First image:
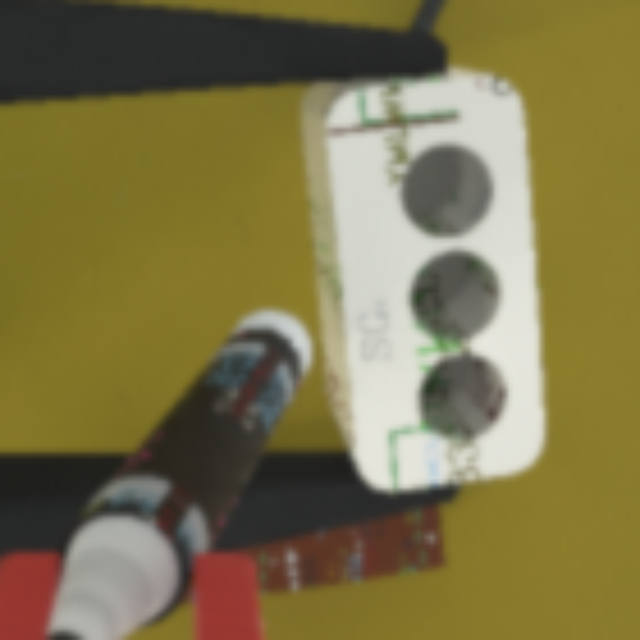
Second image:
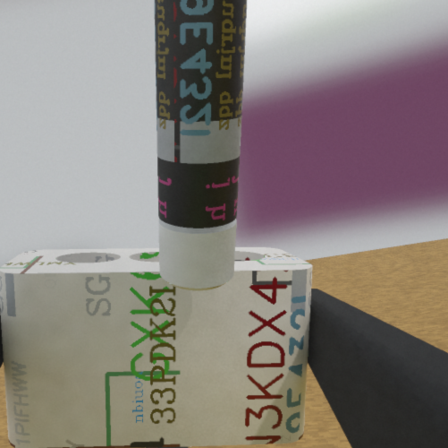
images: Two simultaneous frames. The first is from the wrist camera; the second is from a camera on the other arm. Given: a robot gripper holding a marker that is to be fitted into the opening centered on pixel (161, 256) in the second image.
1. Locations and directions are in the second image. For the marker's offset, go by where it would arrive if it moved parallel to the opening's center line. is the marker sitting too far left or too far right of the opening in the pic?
too far right
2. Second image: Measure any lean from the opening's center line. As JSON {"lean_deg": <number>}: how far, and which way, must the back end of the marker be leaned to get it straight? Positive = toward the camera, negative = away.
{"lean_deg": -14}
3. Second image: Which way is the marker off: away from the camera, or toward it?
toward
